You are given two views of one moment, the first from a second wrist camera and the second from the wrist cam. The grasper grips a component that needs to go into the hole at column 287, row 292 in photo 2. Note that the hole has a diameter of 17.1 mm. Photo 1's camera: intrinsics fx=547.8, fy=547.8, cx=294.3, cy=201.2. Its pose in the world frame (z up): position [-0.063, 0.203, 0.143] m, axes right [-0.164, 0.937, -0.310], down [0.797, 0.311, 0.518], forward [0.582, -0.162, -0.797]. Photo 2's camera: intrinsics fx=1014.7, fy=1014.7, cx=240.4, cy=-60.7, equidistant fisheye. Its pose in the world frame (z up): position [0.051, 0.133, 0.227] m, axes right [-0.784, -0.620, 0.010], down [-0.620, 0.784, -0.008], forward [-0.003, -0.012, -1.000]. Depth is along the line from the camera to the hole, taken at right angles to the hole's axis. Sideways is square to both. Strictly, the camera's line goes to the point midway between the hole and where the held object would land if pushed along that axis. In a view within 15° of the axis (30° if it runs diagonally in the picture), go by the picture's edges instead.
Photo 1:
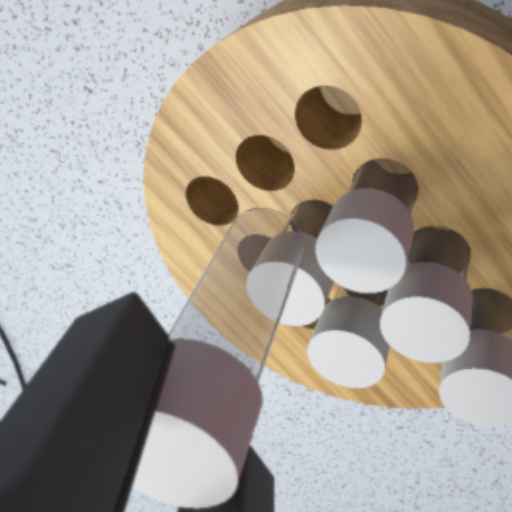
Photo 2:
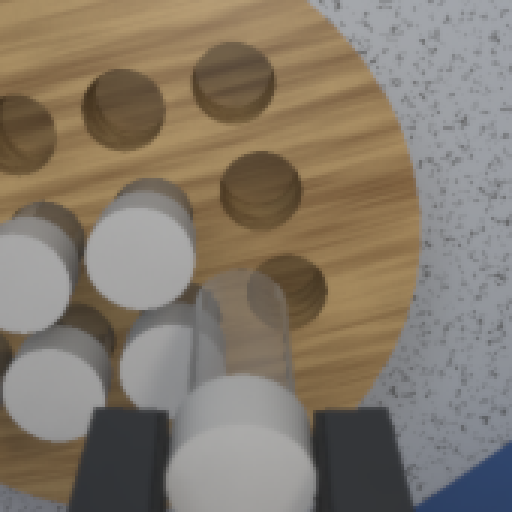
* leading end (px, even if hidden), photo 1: (267, 238)
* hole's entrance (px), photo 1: (327, 118)
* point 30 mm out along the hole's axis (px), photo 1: (288, 177)
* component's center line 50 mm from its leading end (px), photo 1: (173, 444)
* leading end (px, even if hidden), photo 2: (240, 307)
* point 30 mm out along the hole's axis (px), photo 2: (296, 346)
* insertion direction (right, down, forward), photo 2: [-0.01, 0.01, 1.00]
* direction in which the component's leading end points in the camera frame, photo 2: [0.00, -0.10, 0.99]
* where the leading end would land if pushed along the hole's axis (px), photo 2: (239, 251)
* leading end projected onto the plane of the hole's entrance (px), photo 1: (313, 163)
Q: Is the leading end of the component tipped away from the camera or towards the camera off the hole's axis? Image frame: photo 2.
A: towards
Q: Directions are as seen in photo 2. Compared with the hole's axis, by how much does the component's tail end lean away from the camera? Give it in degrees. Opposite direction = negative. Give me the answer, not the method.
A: 6
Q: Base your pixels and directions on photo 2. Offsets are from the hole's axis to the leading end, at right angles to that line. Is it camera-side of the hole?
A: Yes.
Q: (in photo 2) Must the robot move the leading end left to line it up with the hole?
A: no
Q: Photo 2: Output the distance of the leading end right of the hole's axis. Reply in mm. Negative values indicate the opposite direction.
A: -9
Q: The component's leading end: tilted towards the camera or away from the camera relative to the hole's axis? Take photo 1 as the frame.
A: away
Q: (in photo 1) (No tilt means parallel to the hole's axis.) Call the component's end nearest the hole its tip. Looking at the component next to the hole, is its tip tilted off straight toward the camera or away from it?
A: Its tip is tilted off away from the camera.
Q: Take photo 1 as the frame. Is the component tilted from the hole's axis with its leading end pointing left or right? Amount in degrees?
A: left, 4°
